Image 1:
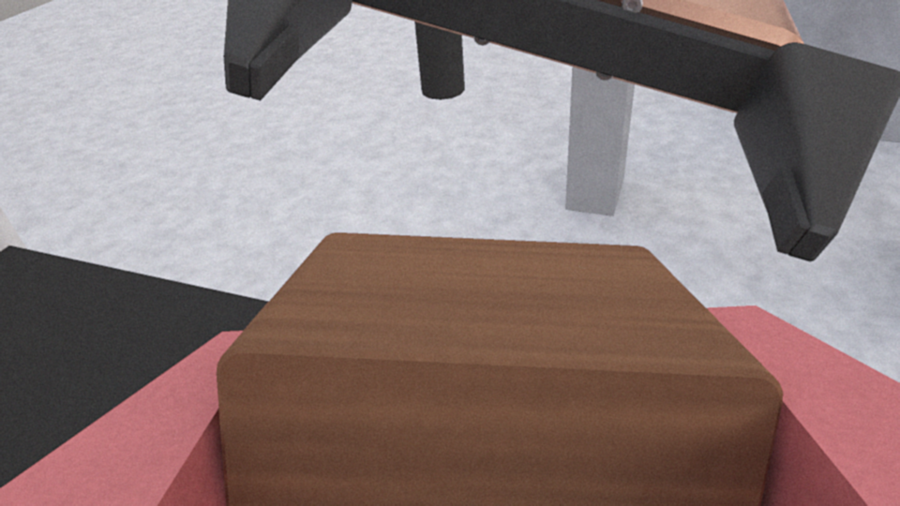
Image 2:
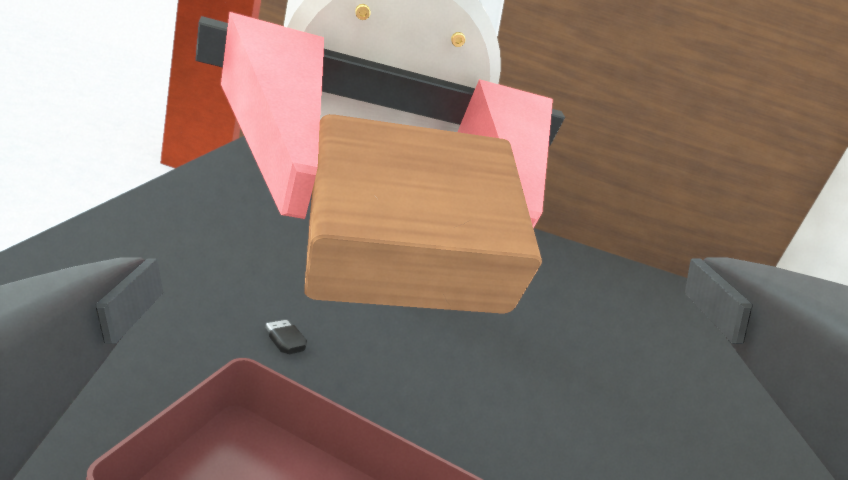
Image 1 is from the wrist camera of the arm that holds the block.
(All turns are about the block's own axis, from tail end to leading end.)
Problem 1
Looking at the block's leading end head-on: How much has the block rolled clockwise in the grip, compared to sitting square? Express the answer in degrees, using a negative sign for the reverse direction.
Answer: -6
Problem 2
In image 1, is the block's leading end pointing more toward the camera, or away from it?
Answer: Away
